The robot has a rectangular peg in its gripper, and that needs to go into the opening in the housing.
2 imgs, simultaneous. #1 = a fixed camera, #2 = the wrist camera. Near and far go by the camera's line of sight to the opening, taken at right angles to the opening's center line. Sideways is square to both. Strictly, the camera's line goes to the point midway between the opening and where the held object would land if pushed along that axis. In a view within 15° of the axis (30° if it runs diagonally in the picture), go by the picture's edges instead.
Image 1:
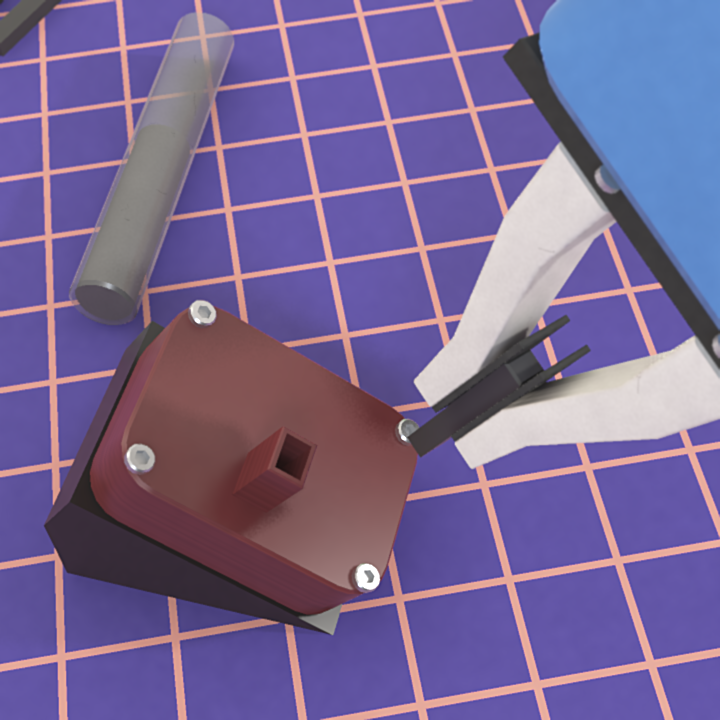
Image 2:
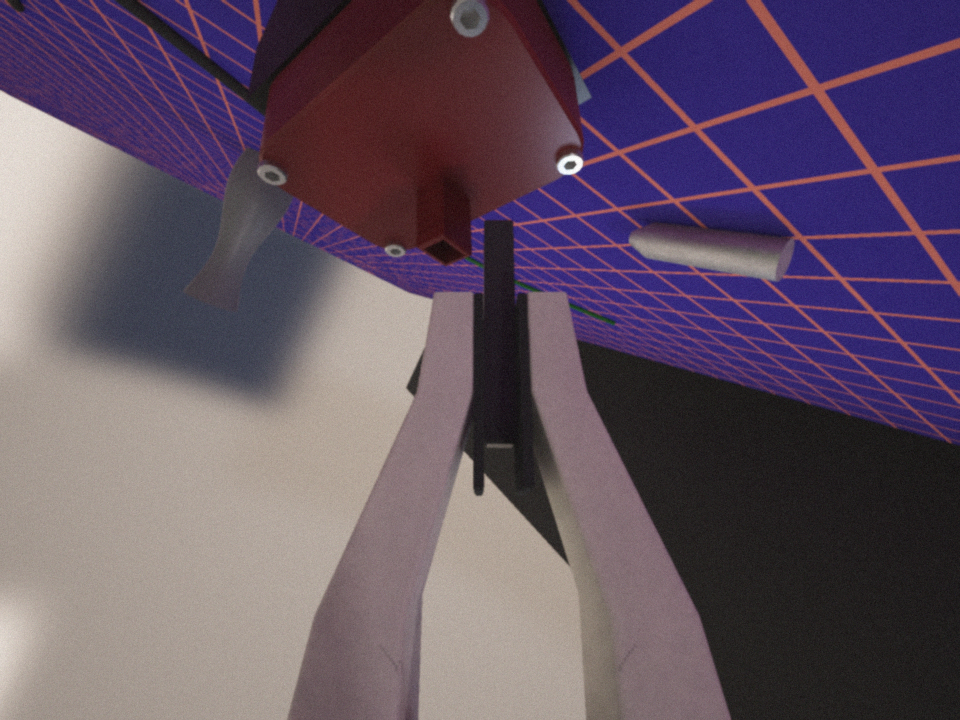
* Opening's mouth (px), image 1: (293, 456)
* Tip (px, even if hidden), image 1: (424, 440)
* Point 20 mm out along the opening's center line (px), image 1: (337, 425)
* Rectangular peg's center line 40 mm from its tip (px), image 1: (520, 370)
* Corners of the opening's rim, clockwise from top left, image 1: (286, 432), (311, 446), (300, 480), (274, 467)
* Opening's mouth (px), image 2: (444, 252)
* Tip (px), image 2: (497, 230)
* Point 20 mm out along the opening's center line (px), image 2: (445, 322)
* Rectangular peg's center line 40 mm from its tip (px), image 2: (499, 434)
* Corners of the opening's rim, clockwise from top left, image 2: (423, 249), (443, 239), (465, 255), (445, 264)
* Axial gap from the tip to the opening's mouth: 12 mm
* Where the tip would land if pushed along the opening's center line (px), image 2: (494, 182)
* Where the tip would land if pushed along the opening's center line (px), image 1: (397, 457)
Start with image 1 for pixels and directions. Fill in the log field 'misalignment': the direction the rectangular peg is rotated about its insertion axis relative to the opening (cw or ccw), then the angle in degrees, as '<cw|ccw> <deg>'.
cw 35.1
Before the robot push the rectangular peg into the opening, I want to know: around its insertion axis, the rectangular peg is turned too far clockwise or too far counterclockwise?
Too far clockwise
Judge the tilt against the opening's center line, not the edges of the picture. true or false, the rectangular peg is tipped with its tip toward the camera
false
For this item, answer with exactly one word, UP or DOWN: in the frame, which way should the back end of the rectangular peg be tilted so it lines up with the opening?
DOWN
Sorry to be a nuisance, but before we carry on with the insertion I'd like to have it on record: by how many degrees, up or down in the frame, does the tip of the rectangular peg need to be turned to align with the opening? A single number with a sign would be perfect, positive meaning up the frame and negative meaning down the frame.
+2.6°
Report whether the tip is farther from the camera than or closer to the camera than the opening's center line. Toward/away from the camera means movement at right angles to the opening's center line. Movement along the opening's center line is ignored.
Farther
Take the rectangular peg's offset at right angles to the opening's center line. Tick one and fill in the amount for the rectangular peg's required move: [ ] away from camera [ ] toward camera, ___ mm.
Toward camera, 24 mm
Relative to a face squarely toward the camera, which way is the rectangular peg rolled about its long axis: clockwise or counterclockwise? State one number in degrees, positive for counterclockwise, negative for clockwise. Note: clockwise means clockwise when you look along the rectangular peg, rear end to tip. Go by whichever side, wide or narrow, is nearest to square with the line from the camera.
-3.5
